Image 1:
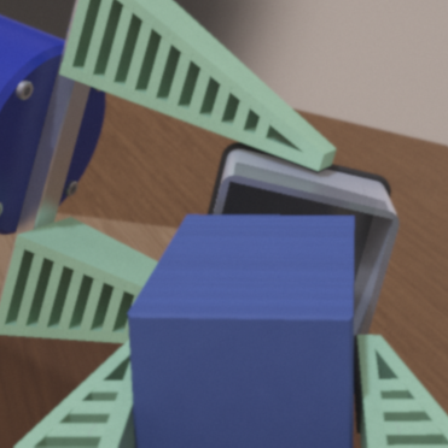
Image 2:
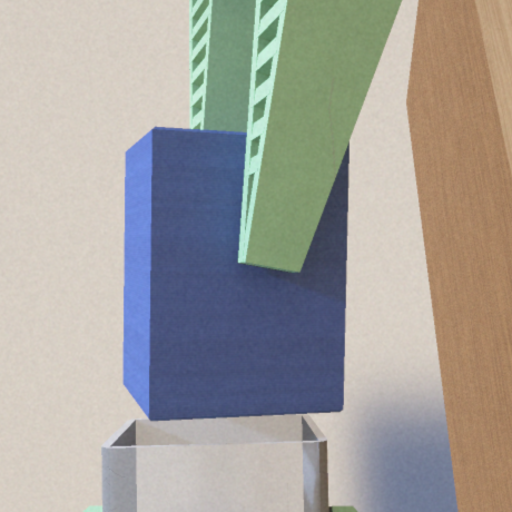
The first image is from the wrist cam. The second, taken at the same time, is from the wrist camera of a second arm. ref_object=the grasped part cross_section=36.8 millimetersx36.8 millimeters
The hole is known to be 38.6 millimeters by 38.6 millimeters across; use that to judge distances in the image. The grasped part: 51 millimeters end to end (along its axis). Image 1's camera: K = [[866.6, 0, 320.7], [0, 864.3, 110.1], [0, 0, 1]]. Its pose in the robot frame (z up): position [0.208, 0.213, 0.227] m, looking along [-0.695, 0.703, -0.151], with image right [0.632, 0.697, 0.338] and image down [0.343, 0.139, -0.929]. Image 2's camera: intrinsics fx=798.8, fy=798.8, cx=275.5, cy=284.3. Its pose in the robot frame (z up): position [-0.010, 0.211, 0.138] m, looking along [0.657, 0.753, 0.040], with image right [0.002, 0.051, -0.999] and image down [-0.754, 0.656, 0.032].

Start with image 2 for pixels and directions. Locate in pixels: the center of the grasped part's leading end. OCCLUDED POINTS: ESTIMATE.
[225, 398]

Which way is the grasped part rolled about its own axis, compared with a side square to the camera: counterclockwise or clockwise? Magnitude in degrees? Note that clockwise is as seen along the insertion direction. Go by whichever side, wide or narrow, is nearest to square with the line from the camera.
Counterclockwise, 14.3°

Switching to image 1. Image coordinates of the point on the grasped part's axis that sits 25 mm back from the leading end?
[259, 344]

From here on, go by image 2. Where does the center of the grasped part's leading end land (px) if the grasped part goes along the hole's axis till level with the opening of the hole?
[225, 431]

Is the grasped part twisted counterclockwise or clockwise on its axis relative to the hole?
Counterclockwise

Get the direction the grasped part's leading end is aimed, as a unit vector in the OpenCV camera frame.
[-0.02, 1.00, 0.05]

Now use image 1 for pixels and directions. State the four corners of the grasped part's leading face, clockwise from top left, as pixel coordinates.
[190, 216], [351, 217], [351, 366], [195, 364]

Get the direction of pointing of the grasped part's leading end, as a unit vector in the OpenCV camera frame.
[0.04, -0.20, 0.98]

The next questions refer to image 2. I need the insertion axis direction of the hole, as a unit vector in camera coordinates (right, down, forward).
[0.02, 1.00, -0.04]

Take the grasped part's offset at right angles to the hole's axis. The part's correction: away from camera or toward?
Away from the camera.

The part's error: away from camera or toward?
Toward the camera.

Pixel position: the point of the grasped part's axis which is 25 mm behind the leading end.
[227, 276]

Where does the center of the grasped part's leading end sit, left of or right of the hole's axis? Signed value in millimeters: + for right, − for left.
1.7

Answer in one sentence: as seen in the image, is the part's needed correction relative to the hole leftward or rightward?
Its needed correction is leftward.

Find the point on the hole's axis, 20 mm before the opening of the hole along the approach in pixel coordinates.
[215, 332]

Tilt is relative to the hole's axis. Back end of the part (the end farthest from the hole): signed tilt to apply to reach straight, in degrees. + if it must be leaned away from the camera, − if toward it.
5.0°

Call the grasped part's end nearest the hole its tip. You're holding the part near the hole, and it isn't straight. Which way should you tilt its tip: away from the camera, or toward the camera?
toward

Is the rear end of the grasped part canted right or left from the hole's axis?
Right

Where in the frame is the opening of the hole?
[217, 428]

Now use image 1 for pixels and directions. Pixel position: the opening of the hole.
[291, 278]

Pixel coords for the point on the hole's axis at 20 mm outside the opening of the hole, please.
[293, 314]

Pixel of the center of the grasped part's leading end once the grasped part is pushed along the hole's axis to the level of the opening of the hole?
[272, 281]

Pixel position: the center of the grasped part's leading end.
[271, 292]

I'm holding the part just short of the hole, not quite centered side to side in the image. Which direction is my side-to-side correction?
Rightward.
